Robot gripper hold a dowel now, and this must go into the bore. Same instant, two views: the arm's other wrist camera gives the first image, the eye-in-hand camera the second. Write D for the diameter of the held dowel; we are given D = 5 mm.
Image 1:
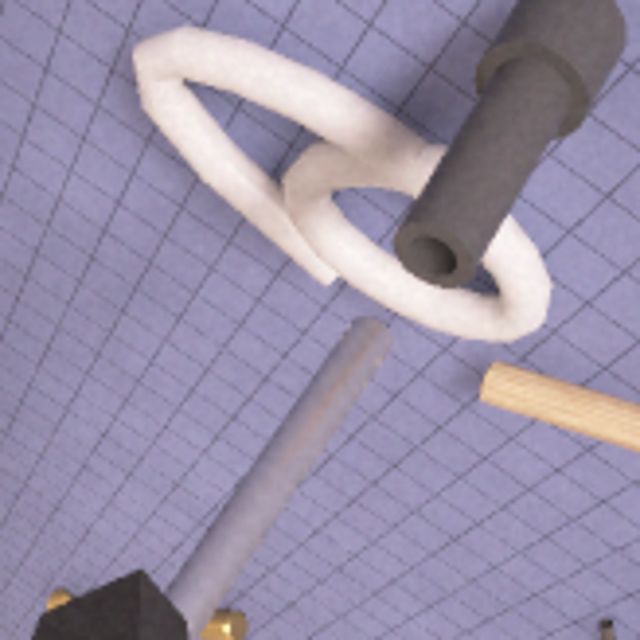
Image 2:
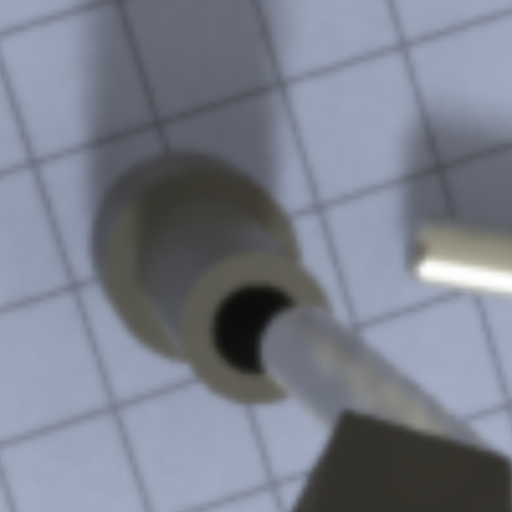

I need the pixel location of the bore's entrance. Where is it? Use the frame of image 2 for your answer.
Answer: [257, 329]
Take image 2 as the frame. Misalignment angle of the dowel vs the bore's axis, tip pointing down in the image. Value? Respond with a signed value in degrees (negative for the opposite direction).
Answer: -1.6
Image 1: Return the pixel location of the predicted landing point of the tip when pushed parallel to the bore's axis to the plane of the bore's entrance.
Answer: [421, 252]
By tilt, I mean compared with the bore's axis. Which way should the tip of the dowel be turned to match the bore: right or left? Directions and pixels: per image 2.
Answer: Right
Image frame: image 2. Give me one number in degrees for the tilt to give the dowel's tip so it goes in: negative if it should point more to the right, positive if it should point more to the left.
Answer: -3.5°
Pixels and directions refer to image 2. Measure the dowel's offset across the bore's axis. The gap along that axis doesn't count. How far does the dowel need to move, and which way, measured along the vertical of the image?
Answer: 0.8 mm toward the bottom
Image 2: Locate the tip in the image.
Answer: [302, 347]
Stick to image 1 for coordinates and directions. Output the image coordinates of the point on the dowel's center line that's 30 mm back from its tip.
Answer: [228, 544]
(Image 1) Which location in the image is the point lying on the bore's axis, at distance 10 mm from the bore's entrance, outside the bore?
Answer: [391, 325]
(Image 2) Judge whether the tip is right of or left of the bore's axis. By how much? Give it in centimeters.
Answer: right, 0.10 cm
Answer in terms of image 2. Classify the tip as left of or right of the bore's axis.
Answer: right
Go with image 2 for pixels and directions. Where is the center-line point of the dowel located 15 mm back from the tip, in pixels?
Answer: [364, 402]
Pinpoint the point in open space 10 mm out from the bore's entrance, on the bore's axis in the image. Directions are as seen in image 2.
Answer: [282, 358]
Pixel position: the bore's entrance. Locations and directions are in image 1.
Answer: [432, 256]
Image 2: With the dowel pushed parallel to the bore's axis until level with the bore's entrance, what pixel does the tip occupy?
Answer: [273, 315]
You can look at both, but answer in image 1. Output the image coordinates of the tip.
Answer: [374, 330]
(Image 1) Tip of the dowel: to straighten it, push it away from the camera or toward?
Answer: Toward
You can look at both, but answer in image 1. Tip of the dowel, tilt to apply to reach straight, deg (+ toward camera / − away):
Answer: 2.8°
